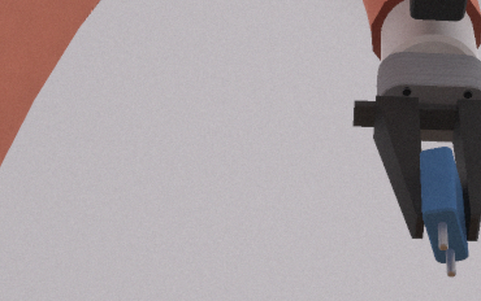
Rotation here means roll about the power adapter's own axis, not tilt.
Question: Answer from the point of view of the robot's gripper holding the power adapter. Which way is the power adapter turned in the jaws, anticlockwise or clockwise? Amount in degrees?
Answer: 17 degrees clockwise
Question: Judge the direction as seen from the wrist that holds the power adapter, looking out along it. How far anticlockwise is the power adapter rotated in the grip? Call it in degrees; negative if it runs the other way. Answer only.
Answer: -17
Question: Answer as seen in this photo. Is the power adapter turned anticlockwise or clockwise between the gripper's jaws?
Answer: anticlockwise
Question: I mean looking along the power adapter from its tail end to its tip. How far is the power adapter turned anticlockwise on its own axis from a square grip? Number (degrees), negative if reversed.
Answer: -17
